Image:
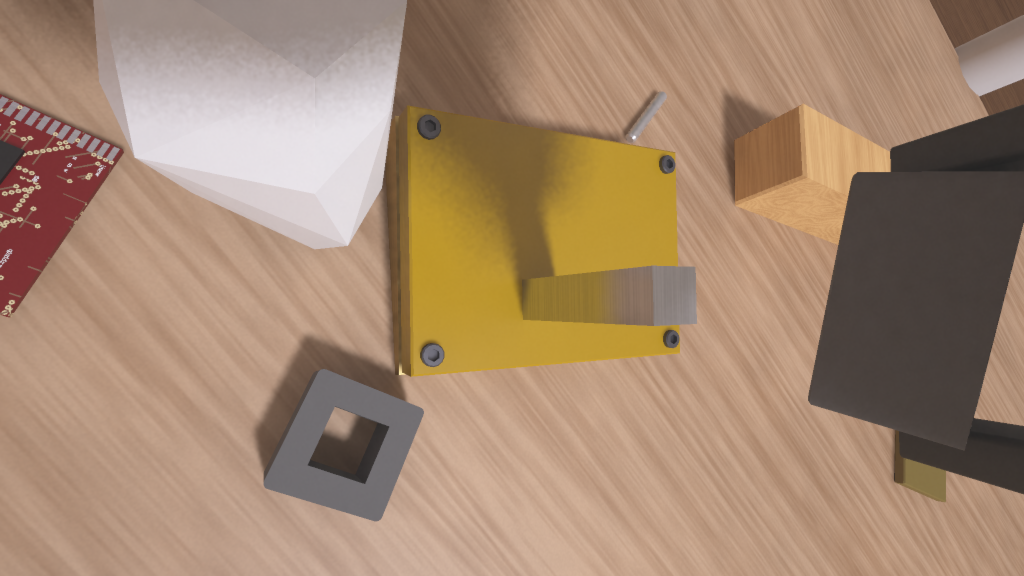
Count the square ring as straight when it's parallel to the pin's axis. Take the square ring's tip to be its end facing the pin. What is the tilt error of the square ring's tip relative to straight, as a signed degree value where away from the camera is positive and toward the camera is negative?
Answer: -17°

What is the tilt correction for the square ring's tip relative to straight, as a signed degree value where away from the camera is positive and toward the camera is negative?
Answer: +17°

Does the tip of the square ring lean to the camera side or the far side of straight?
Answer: It leans to the camera side, by 17°.

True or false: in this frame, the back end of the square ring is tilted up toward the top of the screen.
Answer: False

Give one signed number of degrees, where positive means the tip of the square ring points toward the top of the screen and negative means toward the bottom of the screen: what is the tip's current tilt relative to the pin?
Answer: 12

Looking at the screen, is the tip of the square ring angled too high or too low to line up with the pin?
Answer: Too high
